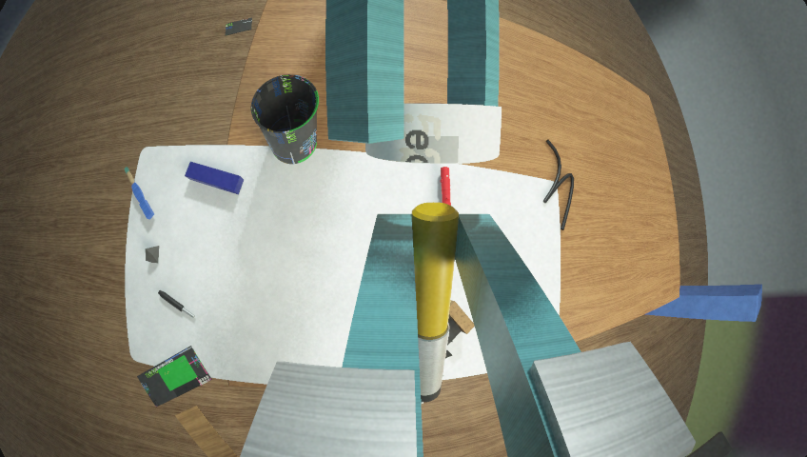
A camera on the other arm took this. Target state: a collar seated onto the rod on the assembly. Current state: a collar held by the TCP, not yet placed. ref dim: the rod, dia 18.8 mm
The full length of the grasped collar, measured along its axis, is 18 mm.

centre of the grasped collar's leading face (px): [432, 150]
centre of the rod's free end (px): [435, 208]
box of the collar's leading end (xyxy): [365, 141, 498, 164]
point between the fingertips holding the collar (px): [430, 131]
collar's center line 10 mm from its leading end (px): [432, 124]
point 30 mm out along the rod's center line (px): [437, 131]
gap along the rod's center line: 22.2 mm
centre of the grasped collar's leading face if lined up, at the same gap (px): [437, 152]
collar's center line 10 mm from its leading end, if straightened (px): [432, 124]
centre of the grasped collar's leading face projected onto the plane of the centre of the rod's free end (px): [430, 203]
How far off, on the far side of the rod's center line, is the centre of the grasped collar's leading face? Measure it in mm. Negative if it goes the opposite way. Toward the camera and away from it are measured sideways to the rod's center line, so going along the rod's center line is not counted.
5.6
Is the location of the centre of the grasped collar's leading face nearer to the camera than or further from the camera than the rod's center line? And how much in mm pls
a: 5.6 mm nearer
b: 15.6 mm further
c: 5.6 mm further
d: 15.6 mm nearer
c
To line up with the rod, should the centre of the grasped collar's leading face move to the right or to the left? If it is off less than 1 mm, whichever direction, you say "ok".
right
